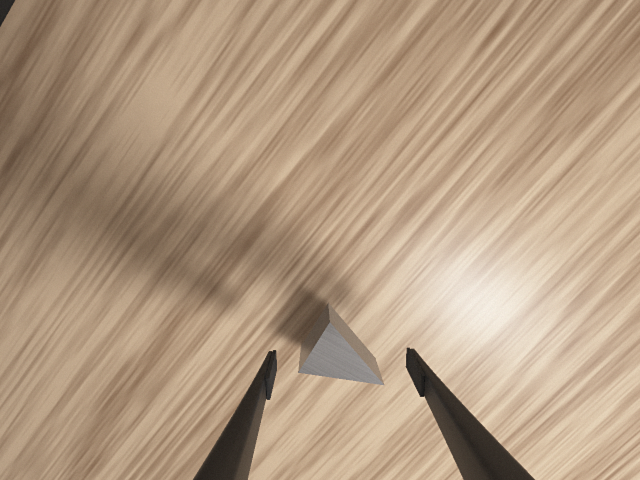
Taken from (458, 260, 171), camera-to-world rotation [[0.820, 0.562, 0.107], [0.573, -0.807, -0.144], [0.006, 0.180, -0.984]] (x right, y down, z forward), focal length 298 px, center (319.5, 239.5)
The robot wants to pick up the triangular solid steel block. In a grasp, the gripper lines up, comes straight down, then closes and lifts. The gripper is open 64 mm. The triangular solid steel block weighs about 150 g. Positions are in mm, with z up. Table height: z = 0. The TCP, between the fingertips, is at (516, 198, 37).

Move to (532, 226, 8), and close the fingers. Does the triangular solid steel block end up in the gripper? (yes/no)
no

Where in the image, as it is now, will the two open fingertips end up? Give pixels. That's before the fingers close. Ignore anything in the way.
(333, 309) and (443, 307)

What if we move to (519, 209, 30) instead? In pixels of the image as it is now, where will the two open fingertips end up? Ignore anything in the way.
(296, 338) and (420, 336)

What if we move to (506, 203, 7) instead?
(274, 314) and (383, 312)

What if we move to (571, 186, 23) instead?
(349, 411) and (461, 409)
